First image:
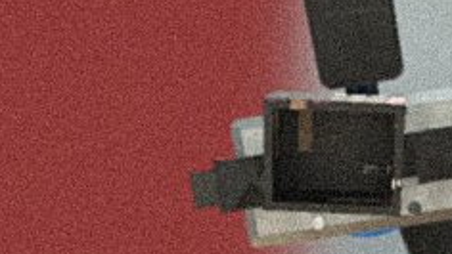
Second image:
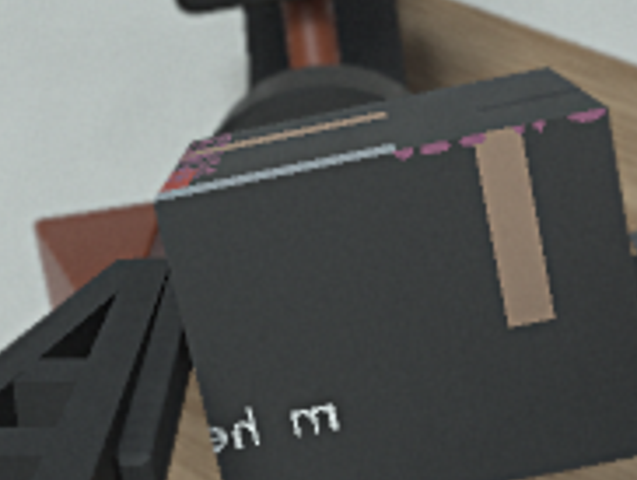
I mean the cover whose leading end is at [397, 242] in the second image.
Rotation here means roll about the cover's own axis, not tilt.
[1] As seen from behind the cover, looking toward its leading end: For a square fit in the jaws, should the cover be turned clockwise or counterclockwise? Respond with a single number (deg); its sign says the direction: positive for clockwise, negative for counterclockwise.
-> 11

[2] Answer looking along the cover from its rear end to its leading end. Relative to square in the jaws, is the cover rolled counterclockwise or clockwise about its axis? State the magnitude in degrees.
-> counterclockwise, 11 degrees

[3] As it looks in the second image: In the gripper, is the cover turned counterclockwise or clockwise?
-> counterclockwise

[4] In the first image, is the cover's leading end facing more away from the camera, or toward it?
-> toward

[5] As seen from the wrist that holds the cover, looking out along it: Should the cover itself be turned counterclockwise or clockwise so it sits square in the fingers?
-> clockwise
